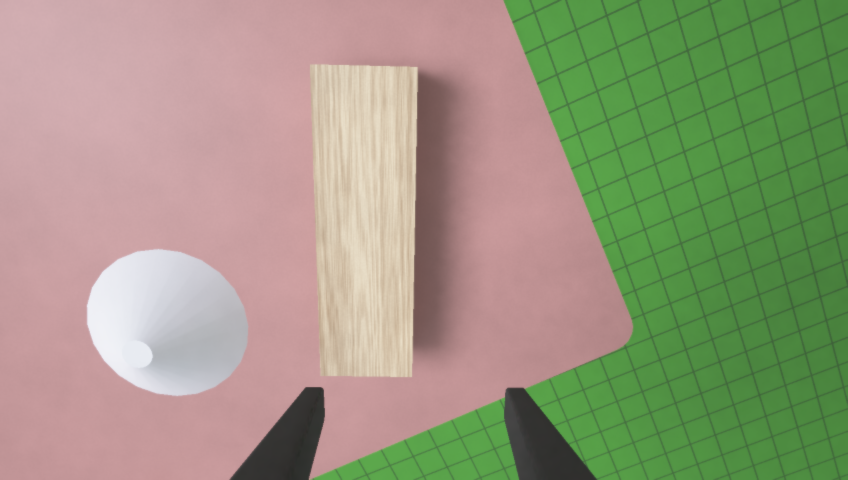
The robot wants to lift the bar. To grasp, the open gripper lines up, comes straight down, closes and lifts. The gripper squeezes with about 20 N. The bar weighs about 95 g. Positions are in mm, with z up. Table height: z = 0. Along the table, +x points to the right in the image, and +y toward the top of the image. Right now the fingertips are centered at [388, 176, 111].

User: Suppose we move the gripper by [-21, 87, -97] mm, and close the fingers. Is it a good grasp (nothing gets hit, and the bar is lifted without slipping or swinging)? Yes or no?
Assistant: Yes
